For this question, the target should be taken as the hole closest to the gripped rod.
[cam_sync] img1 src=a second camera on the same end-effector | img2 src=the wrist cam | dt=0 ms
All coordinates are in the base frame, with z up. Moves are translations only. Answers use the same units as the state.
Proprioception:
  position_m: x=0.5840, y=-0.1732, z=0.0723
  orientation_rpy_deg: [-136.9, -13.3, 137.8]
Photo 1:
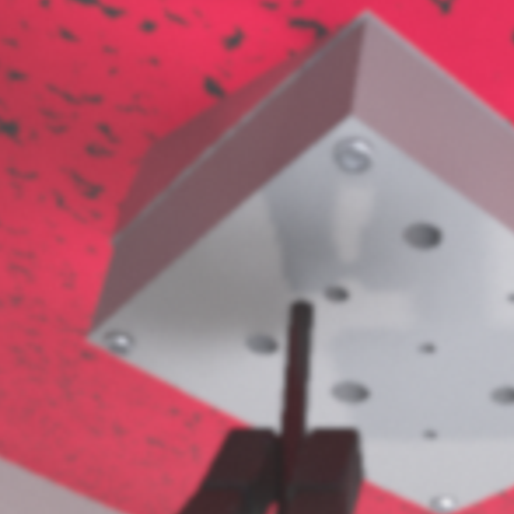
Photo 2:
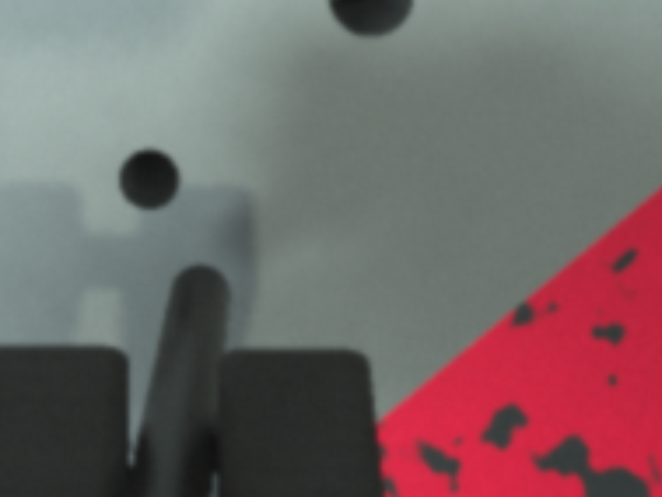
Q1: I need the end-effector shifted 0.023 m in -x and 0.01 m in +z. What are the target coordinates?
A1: x=0.5610, y=-0.1732, z=0.0823
